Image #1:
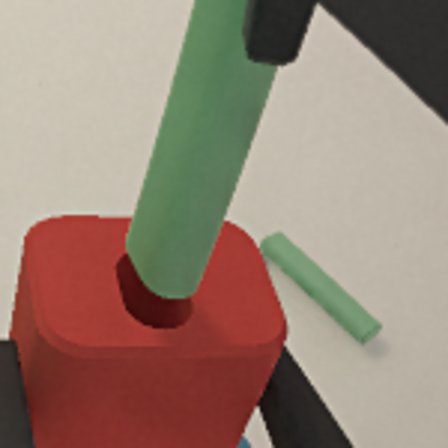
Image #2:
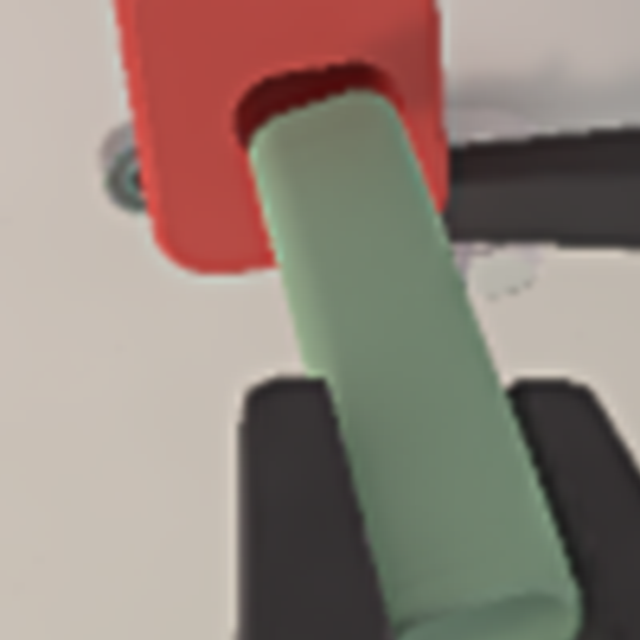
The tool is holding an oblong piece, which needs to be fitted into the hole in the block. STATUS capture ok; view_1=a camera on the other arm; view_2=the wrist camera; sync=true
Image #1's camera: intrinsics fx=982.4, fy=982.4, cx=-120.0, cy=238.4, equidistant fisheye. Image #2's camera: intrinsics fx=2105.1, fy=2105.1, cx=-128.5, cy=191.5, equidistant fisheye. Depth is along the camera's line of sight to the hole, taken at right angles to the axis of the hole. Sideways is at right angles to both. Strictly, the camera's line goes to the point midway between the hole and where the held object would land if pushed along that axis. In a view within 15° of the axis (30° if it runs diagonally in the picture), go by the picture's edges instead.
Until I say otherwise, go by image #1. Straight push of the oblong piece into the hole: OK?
Not yet. Tilt the oblong piece's rear end 2.6 deg to the left, pivoting on its tip. Roll it 10.5 deg clockwise, as seen from its rear end. Then guide it straight in.
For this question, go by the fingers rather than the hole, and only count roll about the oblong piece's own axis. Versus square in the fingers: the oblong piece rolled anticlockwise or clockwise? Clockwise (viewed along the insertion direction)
Anticlockwise
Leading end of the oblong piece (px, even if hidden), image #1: (160, 266)
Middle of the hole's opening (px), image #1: (153, 288)
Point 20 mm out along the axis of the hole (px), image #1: (183, 182)
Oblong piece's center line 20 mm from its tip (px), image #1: (197, 156)
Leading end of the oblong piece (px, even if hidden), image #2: (325, 139)
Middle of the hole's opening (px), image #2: (318, 114)
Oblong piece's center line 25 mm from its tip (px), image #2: (374, 290)
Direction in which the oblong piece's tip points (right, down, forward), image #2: [0.02, -0.52, 0.85]
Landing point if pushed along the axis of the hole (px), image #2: (317, 114)
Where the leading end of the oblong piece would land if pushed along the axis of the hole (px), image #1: (154, 287)
